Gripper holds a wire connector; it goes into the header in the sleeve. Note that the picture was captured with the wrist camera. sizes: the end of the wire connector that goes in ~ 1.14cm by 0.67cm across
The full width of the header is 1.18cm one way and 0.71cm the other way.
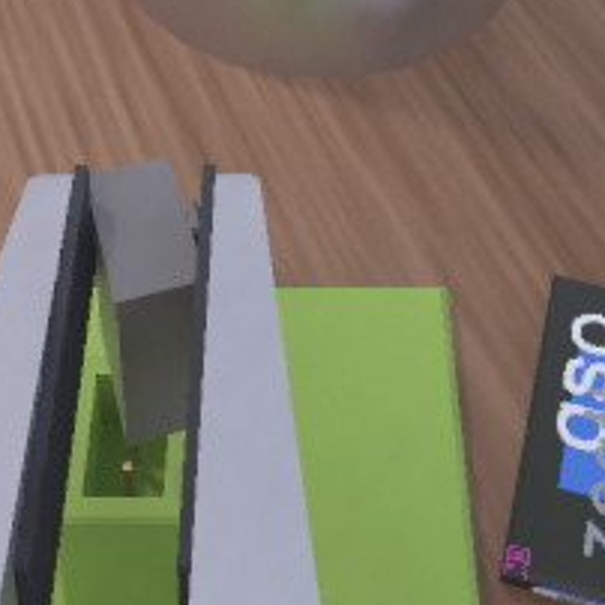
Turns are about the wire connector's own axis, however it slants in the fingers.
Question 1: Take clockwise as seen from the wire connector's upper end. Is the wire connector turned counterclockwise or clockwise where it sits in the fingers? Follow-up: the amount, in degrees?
counterclockwise, 17 deg
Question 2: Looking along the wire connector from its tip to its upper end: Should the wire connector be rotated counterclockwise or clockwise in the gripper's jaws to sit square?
counterclockwise
